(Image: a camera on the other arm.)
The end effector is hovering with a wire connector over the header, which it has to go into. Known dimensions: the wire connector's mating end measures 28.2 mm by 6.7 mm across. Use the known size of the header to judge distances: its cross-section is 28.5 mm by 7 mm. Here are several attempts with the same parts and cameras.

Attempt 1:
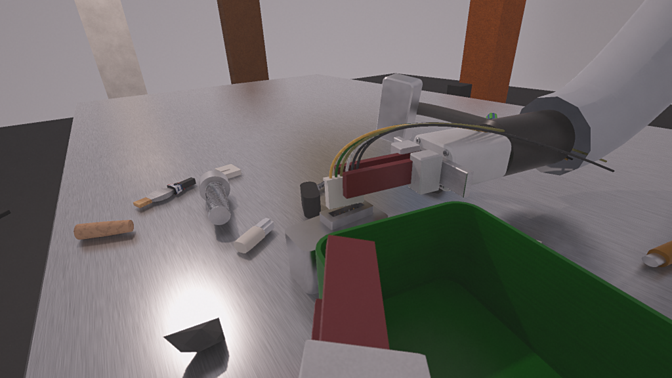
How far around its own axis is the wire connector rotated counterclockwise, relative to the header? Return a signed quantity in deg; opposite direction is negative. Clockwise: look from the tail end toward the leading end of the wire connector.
-10

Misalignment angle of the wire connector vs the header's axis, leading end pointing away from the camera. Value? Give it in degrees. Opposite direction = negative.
-6
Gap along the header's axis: 3.1 mm

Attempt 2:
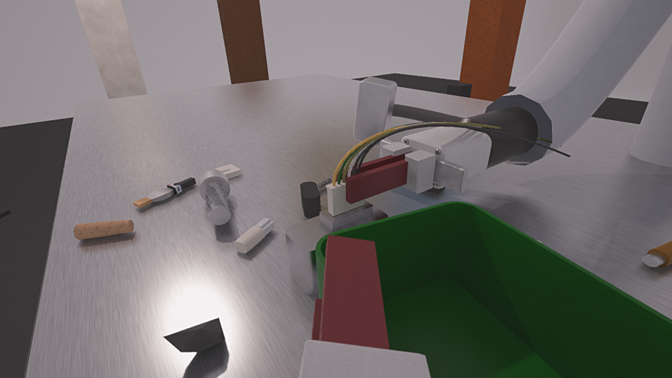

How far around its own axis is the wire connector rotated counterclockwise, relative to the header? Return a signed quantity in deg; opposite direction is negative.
0

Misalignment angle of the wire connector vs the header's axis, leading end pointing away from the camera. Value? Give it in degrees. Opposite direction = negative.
0
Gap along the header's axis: 0.1 mm

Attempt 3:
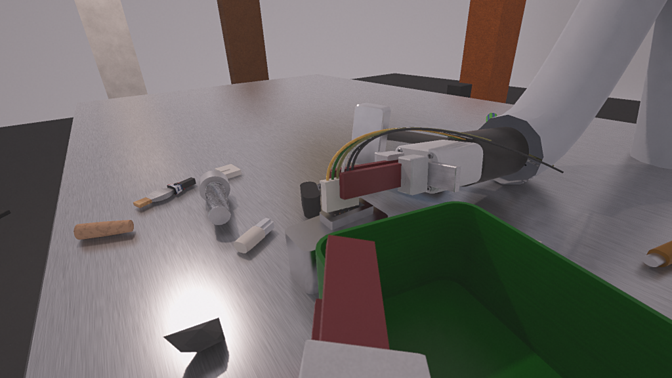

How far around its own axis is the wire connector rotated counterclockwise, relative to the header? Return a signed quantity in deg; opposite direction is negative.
0

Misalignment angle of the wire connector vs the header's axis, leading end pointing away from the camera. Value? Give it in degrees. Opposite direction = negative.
-11
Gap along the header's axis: 2.1 mm

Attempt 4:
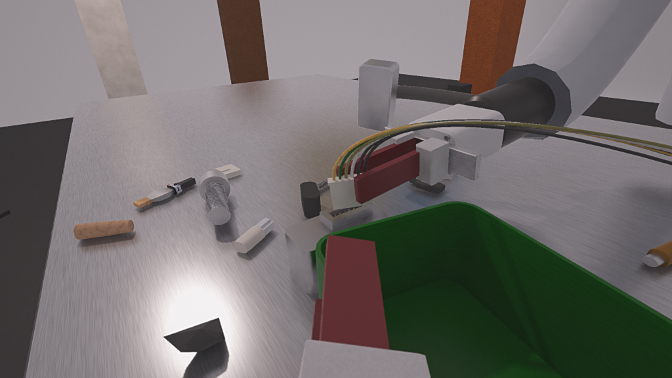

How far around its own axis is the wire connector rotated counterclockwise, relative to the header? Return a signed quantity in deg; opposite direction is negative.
-30

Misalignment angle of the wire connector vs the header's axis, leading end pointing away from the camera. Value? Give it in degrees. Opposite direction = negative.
4
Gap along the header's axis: 6.8 mm

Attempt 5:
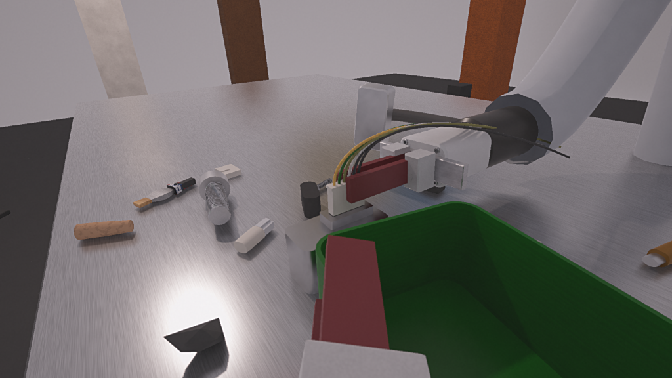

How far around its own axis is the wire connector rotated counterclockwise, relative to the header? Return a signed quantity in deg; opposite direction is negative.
0

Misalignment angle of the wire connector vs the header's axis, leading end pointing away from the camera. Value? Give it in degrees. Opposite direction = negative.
0
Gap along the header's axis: 0.2 mm

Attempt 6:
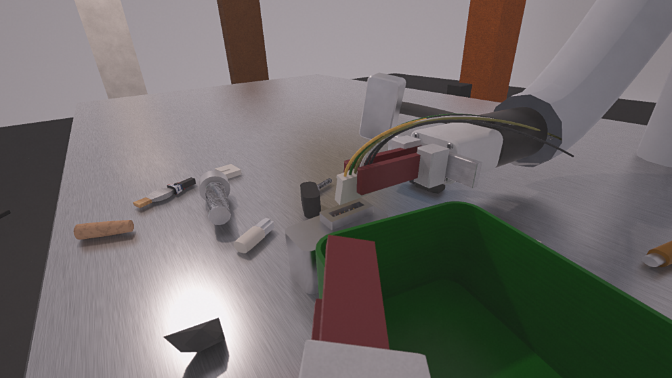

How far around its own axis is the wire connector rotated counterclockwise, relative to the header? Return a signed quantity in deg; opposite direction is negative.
0

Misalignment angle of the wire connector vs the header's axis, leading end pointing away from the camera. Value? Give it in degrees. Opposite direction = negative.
12
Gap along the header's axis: 9.9 mm

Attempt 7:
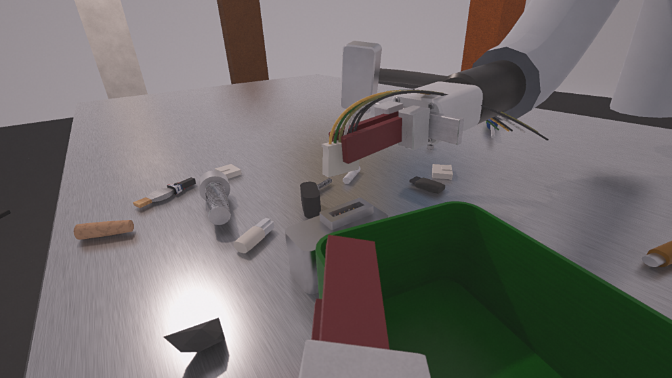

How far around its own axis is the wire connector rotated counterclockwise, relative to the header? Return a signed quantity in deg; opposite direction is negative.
4

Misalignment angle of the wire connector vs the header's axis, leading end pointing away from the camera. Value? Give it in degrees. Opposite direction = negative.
-3
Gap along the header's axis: 27.7 mm
